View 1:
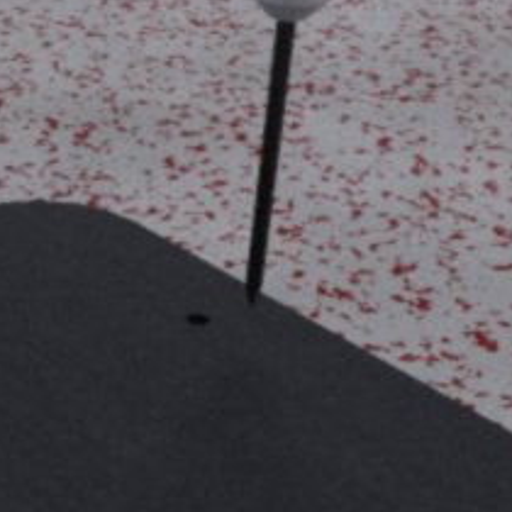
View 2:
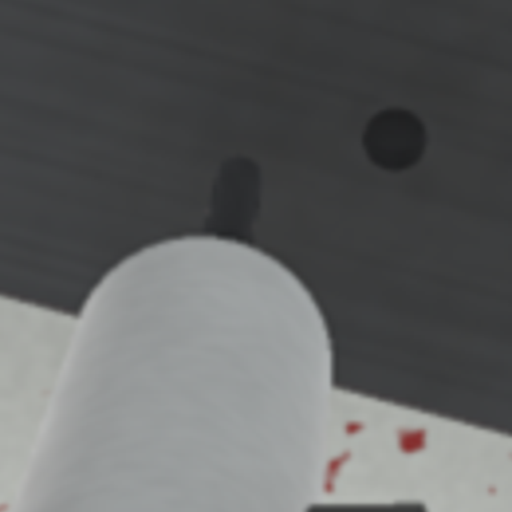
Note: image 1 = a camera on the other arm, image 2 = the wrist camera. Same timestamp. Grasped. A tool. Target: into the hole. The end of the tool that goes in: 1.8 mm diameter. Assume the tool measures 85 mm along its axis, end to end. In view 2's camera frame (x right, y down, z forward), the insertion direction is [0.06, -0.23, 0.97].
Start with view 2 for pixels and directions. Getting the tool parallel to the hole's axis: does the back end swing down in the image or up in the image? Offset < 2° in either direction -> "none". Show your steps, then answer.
Tip at [242, 166]
30 mm back along its center line: [204, 348]
If it were straight, that would be at [204, 354]
The difference has a component of 5.2 px up in the image
At about 31.67 px/mm, that's 5.2 / 31.67 = 0.2 mm
Its back end leans asin(0.2 / 30) = 0° that way
So: none

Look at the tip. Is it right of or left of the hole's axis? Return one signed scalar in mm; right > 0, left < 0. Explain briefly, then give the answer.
Tip at [242, 166], hole at [394, 139]
Gap along the axis ≈ 3.3 mm
Pushed straight in, it lands at [245, 150]
Its miss has a component of 149.6 px left
Scale that way ≈ 25.42 px/mm
Offset = 149.6 / 25.42 = 5.9 mm
So: -5.9

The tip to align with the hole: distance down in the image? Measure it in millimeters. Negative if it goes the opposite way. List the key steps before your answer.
Tip at [242, 166], hole at [394, 139]
Gap along the axis ≈ 3.3 mm
Pushed straight in, it lands at [245, 150]
Its miss has a component of 12.4 px down in the image
Scale that way ≈ 24.99 px/mm
Offset = 12.4 / 24.99 = 0.5 mm
So: -0.5
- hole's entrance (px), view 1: [197, 319]
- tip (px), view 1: [250, 307]
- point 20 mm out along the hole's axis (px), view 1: [215, 141]
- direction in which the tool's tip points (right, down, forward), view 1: [-0.04, 0.77, 0.64]
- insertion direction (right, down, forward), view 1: [-0.04, 0.77, 0.63]
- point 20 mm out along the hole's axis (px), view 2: [396, 248]
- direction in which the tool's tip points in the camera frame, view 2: [0.06, -0.23, 0.97]
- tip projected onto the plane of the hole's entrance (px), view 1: [247, 335]

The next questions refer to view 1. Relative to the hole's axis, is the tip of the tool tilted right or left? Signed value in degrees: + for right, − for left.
0
